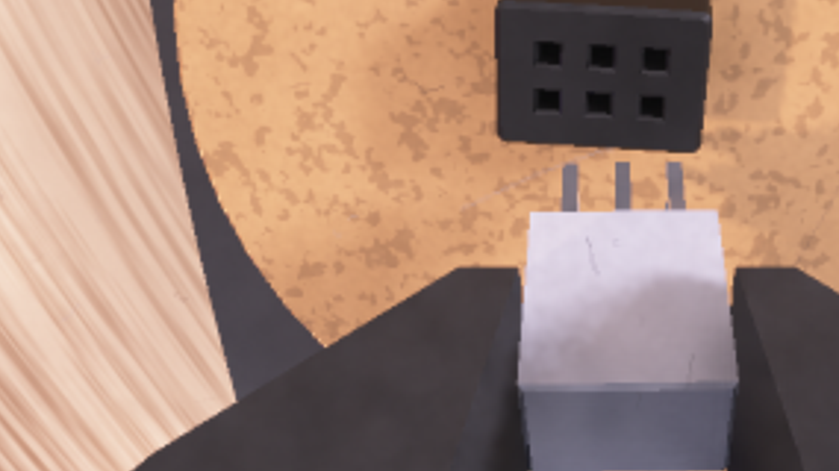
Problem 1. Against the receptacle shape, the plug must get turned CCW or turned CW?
CW
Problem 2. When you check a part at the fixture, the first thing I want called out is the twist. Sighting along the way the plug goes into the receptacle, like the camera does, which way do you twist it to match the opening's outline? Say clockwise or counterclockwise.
clockwise
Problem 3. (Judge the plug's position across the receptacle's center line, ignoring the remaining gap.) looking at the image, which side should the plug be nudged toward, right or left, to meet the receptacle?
left
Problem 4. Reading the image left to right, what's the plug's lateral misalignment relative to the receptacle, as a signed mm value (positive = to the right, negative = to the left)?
+2.3 mm
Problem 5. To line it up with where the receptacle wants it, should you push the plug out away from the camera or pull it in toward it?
Pull in
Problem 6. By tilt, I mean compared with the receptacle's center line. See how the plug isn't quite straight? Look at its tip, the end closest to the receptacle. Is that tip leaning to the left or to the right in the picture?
Left
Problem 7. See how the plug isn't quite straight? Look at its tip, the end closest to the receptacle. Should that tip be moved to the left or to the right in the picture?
Right
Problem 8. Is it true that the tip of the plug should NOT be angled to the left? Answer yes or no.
yes
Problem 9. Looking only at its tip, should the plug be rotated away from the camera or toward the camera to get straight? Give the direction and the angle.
Away from the camera, 6°
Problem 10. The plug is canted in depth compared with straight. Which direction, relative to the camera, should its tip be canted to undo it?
Away from the camera
